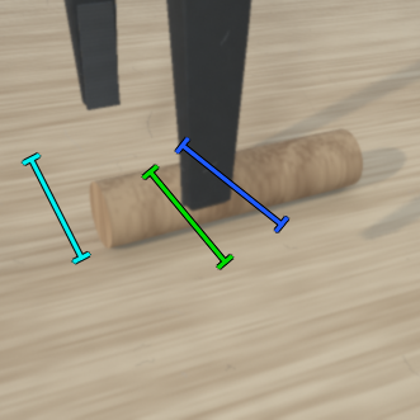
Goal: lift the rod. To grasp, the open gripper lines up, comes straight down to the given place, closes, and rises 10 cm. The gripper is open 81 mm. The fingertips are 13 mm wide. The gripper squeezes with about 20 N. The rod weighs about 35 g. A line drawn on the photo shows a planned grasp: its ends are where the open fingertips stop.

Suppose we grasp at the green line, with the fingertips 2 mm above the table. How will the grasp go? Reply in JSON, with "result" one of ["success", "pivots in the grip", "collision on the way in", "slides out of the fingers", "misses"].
{"result": "success"}
